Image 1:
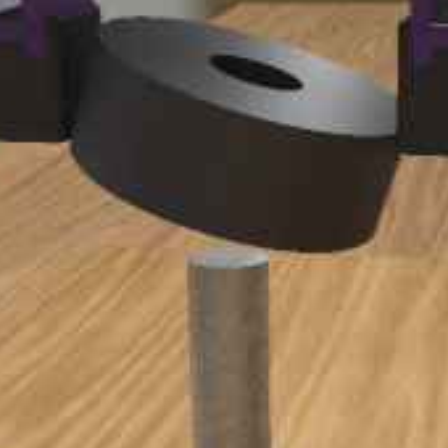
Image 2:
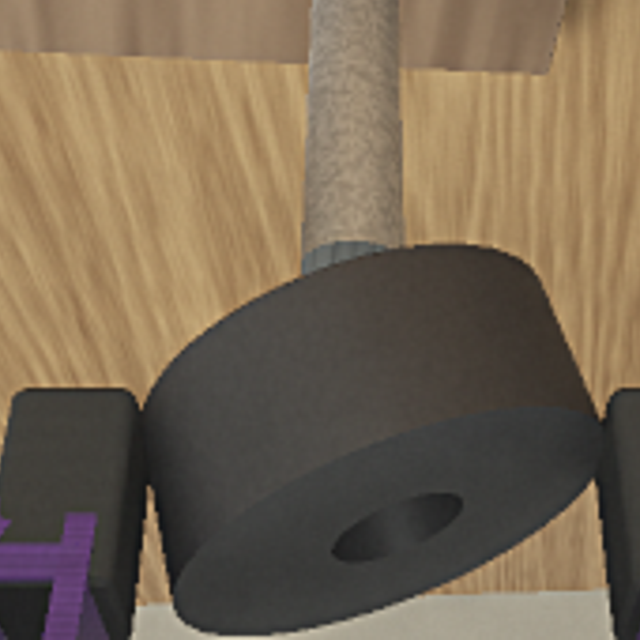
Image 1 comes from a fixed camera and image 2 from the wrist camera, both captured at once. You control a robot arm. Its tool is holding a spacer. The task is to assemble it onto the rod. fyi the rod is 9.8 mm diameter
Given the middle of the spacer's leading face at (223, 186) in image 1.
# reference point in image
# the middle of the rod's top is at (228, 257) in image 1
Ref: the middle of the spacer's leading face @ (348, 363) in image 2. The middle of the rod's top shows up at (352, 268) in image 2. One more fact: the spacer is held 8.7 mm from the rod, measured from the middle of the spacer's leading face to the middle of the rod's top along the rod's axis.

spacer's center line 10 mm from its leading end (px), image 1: (246, 105)
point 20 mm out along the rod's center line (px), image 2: (349, 498)
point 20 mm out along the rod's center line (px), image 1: (225, 88)
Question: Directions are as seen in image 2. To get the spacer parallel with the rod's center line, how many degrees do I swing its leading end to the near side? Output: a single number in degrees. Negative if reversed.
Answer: -1
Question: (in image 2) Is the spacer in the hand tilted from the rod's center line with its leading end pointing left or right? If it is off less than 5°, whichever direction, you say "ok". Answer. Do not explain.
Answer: left
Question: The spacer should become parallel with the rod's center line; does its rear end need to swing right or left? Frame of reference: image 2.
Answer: left
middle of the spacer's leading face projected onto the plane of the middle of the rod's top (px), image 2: (349, 270)
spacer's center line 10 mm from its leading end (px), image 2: (383, 478)
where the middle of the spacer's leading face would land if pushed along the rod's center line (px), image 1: (224, 258)
